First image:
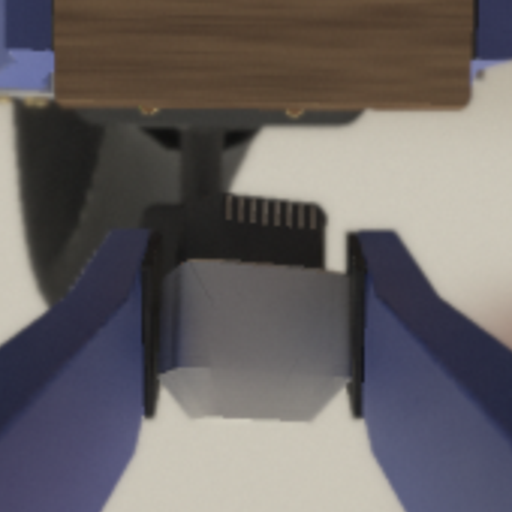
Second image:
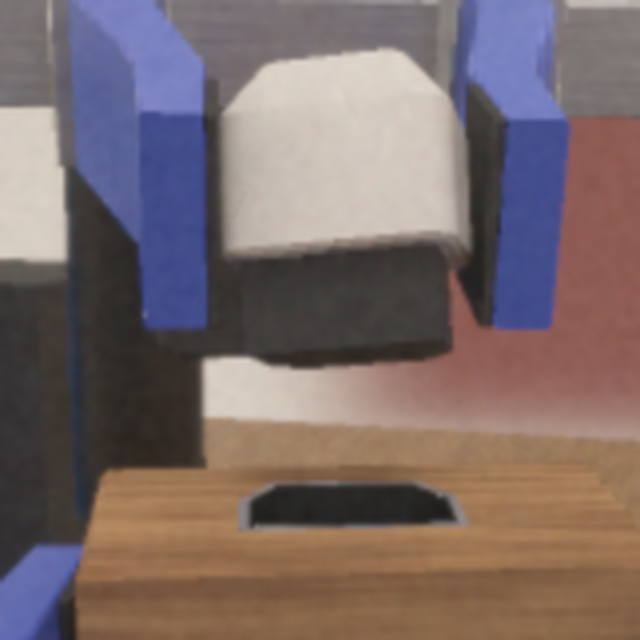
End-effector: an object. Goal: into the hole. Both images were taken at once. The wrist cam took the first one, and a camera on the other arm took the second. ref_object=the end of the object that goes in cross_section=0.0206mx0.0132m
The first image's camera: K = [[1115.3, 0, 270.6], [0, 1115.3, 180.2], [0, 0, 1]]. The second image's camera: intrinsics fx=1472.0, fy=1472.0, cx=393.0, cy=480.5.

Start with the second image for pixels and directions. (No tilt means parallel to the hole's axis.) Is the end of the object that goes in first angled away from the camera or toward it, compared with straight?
toward

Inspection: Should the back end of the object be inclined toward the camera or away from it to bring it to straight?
The back end should be inclined 20.9° toward the camera.

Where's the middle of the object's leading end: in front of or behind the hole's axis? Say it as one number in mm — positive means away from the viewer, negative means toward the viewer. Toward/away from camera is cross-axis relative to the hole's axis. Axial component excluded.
5

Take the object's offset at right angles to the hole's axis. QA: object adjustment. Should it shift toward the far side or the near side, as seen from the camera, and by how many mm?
Near side, 5 mm

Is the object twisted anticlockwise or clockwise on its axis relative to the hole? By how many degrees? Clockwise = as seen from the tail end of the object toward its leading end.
16.2 deg clockwise
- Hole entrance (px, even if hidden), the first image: (252, 105)
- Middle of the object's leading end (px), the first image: (258, 207)
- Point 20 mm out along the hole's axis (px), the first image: (250, 238)
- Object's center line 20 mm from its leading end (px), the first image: (253, 345)
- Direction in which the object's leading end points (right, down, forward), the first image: [0.03, -0.96, 0.27]
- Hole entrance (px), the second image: (349, 504)
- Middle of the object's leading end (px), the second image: (355, 357)
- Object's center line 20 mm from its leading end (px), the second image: (346, 172)
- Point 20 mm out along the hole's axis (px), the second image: (350, 317)
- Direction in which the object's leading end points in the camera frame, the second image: [0.05, 1.00, -0.06]
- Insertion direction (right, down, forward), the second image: [-0.01, 0.95, 0.30]
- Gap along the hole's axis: 15 mm
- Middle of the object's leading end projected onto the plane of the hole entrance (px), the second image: (354, 489)
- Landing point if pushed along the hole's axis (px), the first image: (259, 107)

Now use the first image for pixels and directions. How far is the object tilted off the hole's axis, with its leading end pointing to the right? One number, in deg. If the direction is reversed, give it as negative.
1.4

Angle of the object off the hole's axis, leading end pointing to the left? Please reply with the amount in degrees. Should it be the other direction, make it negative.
-1.4
